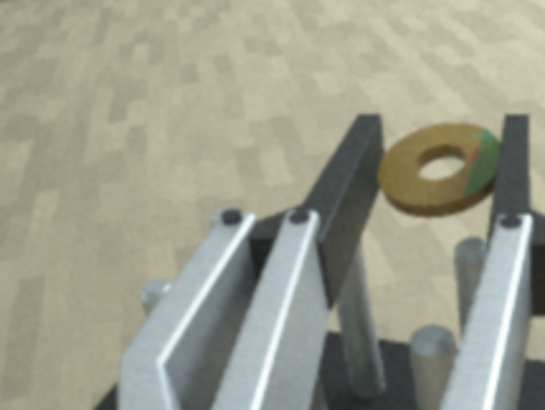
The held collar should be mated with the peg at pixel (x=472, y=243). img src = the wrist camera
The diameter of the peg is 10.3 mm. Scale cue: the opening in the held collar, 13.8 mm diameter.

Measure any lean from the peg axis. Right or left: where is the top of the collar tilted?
left
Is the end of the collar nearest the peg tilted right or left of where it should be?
right
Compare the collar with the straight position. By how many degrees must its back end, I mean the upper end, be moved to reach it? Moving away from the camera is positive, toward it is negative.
+11°
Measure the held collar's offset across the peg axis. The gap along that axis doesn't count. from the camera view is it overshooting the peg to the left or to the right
to the left
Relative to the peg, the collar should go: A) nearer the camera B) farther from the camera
A
